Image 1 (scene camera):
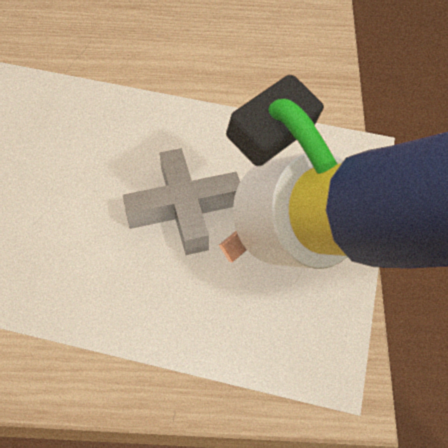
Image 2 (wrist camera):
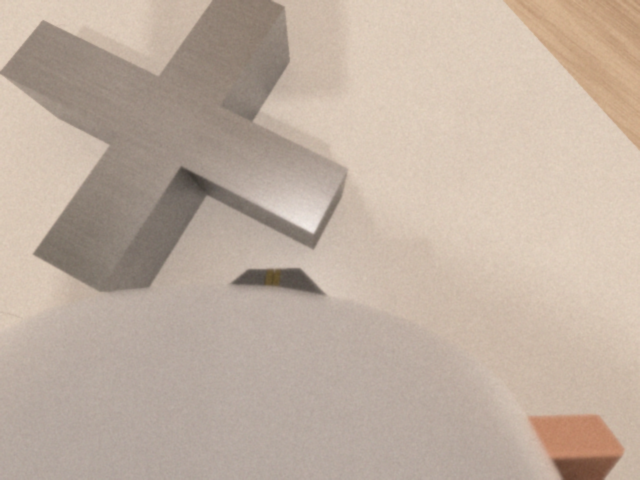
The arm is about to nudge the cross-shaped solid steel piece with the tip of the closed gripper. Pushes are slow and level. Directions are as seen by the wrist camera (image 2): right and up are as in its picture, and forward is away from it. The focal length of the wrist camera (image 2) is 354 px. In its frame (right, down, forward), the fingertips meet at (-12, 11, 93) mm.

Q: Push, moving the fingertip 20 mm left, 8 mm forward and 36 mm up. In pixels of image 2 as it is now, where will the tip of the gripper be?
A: (209, 151)

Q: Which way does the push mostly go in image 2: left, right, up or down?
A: up

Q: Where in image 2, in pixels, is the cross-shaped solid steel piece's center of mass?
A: (184, 140)

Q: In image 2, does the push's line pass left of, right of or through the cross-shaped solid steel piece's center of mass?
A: Right of it

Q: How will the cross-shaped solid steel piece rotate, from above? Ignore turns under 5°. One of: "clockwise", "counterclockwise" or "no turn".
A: counterclockwise

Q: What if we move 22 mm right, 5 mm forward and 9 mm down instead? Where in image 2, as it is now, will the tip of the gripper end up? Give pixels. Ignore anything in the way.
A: (356, 311)

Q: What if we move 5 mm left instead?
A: (255, 282)
